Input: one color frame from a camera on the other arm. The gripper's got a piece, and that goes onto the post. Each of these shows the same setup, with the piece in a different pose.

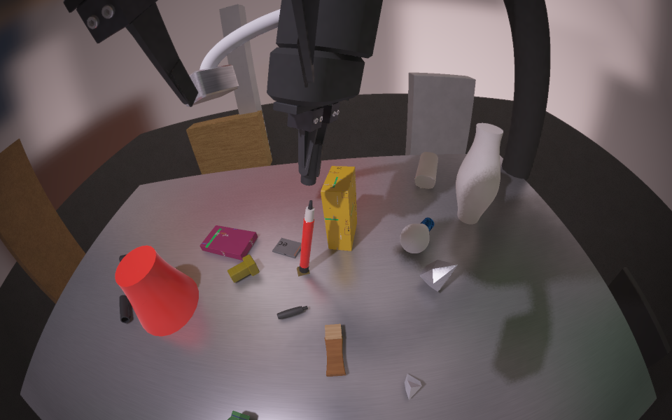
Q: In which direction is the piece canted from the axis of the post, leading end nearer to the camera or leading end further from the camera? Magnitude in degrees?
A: further, 3 deg
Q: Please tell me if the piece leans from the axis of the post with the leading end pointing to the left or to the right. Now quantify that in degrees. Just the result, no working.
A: 0 deg
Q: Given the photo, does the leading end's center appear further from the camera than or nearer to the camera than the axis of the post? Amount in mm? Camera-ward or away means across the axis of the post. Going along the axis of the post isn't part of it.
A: further, 0.2 mm
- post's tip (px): [311, 200]
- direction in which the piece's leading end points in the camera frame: [-0.15, 0.78, 0.60]

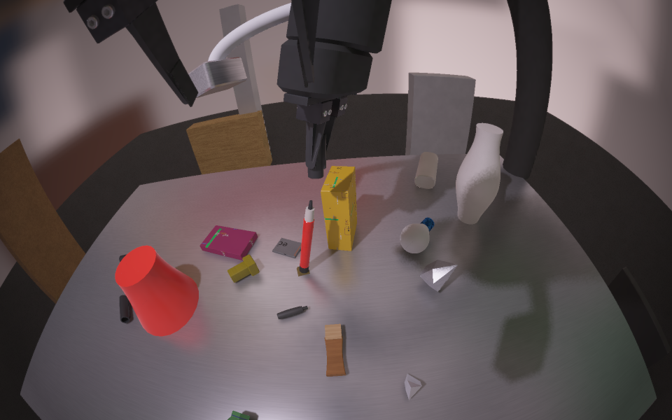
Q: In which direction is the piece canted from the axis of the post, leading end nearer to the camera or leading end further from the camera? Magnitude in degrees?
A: nearer, 8 deg
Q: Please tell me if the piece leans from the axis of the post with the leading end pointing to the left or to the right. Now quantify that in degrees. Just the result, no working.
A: right, 8 deg
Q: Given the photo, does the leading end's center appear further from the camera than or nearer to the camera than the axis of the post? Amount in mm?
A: further, 0.7 mm
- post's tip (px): [311, 200]
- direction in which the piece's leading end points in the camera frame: [-0.01, 0.89, 0.46]

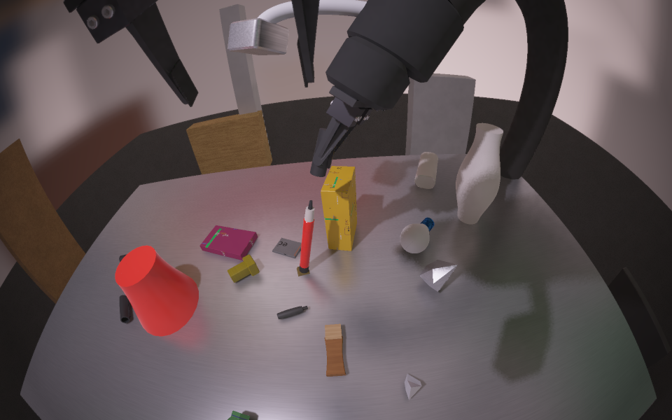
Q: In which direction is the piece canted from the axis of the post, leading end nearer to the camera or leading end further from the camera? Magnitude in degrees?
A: nearer, 9 deg
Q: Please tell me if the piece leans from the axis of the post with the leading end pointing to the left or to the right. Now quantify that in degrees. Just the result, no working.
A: left, 5 deg
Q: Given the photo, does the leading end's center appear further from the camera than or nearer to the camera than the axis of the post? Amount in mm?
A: nearer, 2.6 mm
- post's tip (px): [311, 200]
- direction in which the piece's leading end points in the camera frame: [-0.24, 0.87, 0.42]

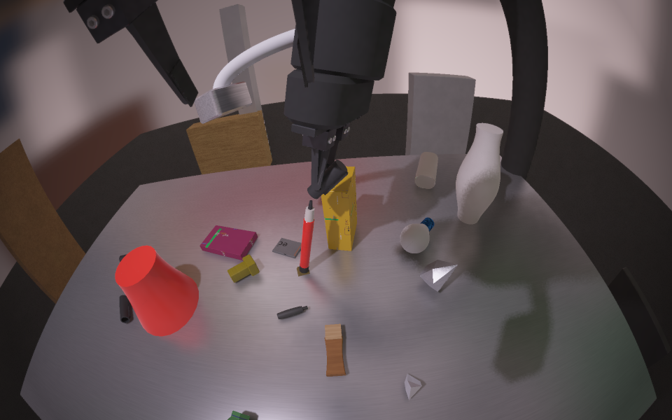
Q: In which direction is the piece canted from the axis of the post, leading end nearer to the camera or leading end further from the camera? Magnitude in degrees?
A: further, 3 deg
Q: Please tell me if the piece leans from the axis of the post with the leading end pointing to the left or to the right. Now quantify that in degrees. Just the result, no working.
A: left, 34 deg
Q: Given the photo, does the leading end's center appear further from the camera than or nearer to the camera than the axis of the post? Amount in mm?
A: further, 3.1 mm
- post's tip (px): [311, 200]
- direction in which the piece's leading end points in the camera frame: [-0.68, 0.59, 0.45]

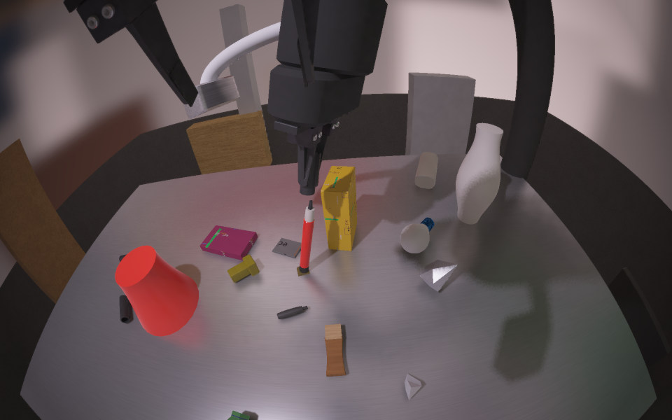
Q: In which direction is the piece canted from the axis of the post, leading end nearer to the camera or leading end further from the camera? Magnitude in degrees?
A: nearer, 7 deg
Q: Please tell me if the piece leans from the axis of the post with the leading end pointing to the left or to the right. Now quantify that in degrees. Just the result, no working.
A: right, 2 deg
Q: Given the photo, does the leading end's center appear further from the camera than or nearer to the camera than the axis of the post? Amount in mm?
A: nearer, 0.7 mm
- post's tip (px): [311, 200]
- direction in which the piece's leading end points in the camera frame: [-0.11, 0.88, 0.46]

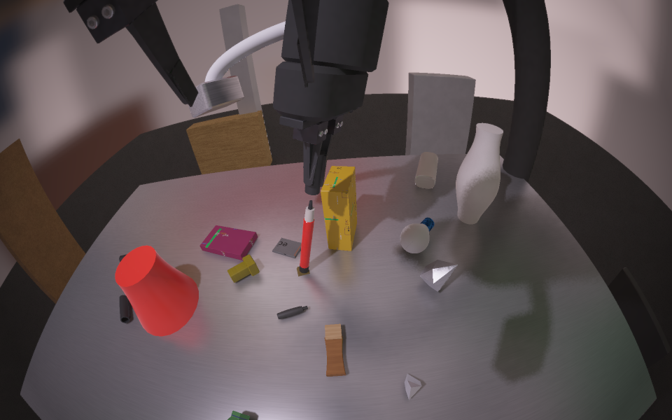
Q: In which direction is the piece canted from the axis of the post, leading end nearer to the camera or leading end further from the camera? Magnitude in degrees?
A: 0 deg
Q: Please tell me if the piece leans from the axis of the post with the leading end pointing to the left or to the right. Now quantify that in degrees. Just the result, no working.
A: 0 deg
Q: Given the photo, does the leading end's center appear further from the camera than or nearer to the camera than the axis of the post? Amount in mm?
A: 0.0 mm
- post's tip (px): [311, 200]
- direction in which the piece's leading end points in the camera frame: [-0.15, 0.81, 0.57]

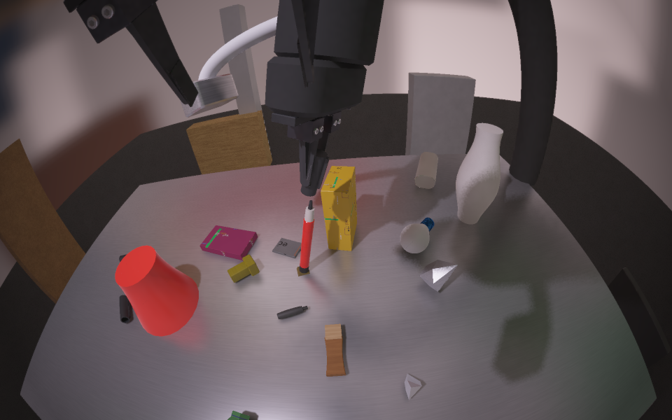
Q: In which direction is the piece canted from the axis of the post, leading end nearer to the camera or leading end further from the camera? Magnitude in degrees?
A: further, 4 deg
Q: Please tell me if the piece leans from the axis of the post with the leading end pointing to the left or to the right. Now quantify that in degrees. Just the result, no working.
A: left, 8 deg
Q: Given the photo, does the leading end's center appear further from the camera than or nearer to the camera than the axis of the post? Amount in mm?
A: nearer, 8.0 mm
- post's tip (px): [311, 200]
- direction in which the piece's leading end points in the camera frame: [-0.28, 0.74, 0.61]

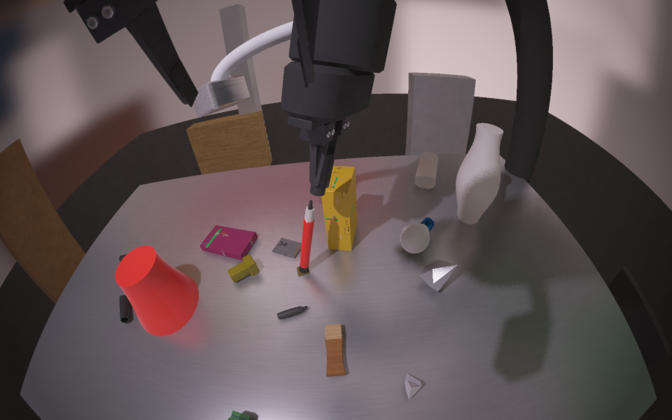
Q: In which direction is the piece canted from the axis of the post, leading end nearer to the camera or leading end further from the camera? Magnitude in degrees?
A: nearer, 5 deg
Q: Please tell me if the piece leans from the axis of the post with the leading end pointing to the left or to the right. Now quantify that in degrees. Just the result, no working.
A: left, 3 deg
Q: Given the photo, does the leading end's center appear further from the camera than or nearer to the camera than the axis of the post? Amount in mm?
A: nearer, 2.1 mm
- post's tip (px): [311, 200]
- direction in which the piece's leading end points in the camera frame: [-0.19, 0.85, 0.49]
